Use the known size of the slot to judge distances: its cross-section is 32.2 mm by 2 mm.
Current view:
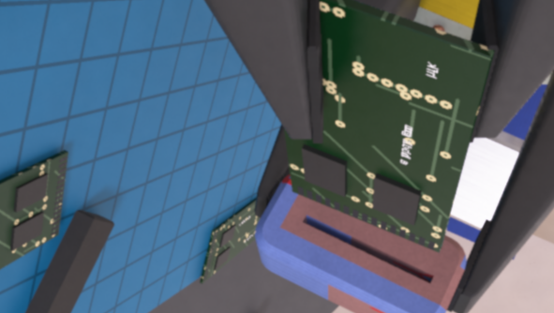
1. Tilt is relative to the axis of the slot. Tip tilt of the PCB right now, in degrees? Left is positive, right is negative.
-2°

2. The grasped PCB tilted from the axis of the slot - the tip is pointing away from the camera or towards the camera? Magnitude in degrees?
4° towards

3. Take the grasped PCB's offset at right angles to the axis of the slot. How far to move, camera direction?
1.7 mm away from the camera.

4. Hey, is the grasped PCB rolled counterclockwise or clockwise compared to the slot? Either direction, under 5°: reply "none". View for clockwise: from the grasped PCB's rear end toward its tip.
none

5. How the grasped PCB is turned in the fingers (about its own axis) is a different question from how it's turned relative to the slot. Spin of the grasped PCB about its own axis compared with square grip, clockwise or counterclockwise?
clockwise

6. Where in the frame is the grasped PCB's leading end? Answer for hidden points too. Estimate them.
(365, 218)

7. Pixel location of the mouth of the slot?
(367, 248)

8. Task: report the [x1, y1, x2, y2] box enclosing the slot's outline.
[302, 214, 434, 283]

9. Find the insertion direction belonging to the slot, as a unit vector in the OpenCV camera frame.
[-0.01, 0.42, 0.91]

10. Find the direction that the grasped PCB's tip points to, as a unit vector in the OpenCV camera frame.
[0.01, 0.50, 0.87]

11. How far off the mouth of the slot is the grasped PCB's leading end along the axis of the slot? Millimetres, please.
24.1 mm

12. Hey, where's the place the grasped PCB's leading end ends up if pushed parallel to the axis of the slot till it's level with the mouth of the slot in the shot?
(361, 255)

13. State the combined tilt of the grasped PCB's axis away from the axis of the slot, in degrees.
5

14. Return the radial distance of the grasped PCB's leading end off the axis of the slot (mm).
2.1
